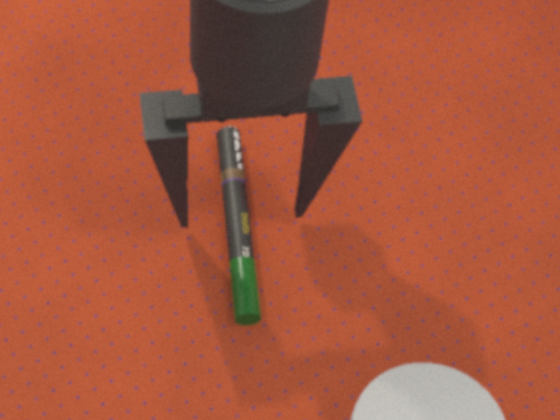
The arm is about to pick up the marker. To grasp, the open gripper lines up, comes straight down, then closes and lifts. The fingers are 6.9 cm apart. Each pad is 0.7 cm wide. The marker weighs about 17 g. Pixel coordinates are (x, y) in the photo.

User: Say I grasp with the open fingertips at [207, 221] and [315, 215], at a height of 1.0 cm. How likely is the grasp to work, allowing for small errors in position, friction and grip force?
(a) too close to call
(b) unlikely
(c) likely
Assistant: a
